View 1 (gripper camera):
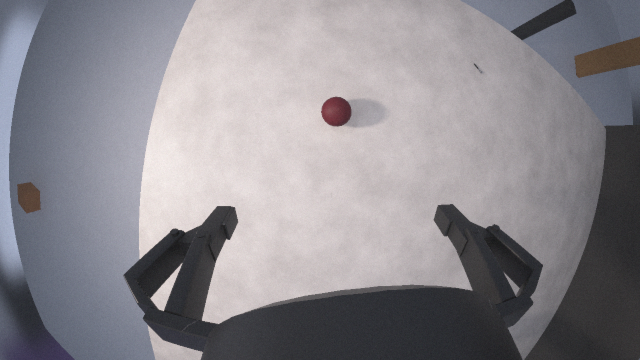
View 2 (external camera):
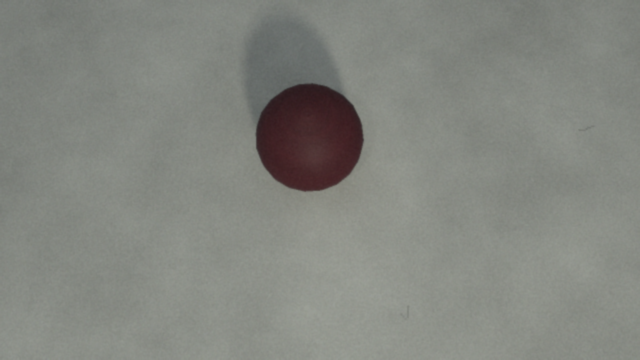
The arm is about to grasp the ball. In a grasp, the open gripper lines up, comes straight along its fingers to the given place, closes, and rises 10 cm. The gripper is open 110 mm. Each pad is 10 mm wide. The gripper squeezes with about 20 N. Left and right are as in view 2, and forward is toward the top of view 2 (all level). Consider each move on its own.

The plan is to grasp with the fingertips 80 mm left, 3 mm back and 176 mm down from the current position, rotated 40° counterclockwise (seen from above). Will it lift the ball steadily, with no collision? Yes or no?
Yes

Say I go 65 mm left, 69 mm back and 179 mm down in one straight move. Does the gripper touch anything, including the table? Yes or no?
Yes

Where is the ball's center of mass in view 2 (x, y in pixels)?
(309, 138)

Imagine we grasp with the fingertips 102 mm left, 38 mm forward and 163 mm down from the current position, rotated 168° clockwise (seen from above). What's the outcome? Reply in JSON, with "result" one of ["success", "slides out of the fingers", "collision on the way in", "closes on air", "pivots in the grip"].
{"result": "collision on the way in"}

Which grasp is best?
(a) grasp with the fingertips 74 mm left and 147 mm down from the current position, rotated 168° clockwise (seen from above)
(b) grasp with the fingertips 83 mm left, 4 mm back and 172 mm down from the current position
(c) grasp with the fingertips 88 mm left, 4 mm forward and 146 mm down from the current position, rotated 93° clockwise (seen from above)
(b)

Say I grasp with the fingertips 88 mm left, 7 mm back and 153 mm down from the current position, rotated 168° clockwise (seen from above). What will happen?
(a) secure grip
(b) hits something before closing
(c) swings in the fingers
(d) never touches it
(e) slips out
e

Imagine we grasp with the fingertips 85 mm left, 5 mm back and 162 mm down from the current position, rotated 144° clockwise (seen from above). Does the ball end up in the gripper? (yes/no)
yes
